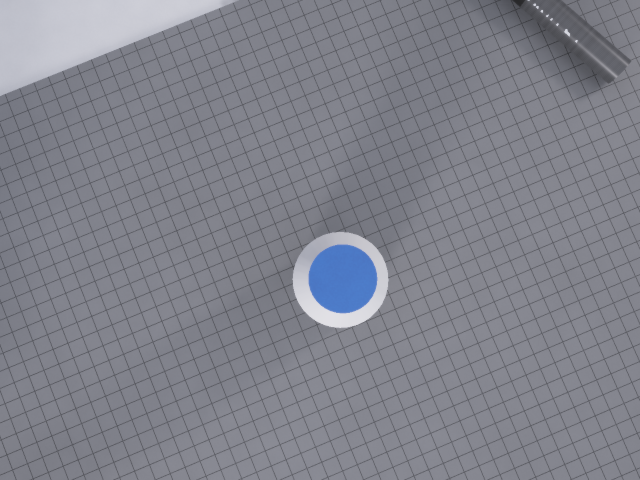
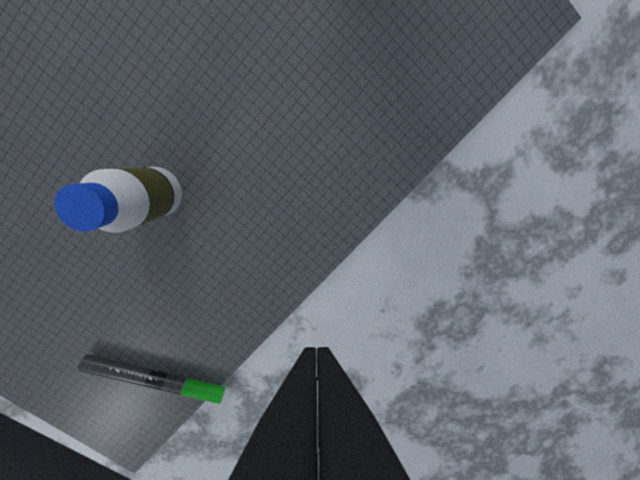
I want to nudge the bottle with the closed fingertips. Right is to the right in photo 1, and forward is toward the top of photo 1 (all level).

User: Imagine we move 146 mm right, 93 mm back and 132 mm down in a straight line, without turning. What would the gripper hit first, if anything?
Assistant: Nothing
